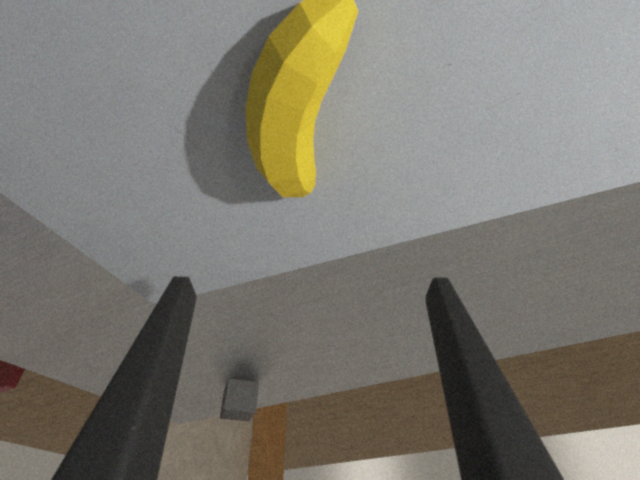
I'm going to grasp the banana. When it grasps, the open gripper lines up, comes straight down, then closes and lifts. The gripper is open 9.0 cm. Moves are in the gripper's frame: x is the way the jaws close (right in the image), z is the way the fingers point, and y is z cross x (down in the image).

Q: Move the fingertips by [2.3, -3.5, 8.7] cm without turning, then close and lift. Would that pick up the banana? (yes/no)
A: no
